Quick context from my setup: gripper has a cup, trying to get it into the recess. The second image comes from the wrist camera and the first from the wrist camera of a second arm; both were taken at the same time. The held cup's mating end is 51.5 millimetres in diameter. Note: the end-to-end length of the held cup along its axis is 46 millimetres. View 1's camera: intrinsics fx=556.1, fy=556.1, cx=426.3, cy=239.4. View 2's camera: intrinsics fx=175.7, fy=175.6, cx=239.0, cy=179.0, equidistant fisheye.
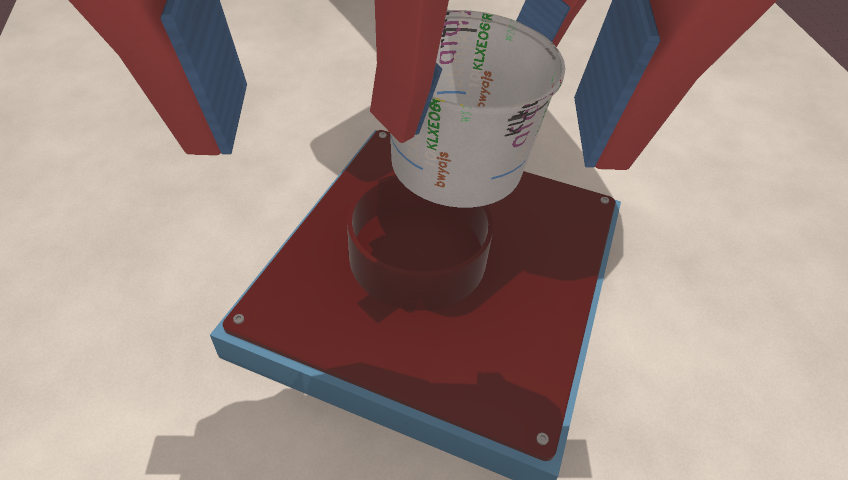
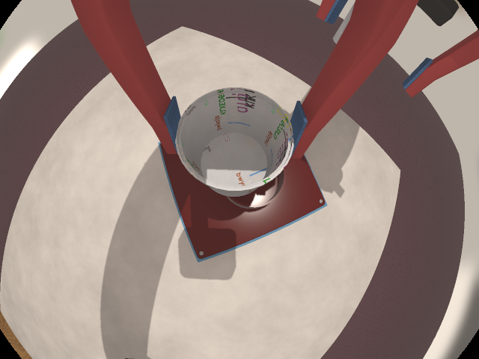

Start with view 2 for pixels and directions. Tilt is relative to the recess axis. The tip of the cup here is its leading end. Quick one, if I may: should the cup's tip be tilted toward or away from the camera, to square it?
Away
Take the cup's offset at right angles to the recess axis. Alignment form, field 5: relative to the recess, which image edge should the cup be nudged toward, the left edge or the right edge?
Right edge
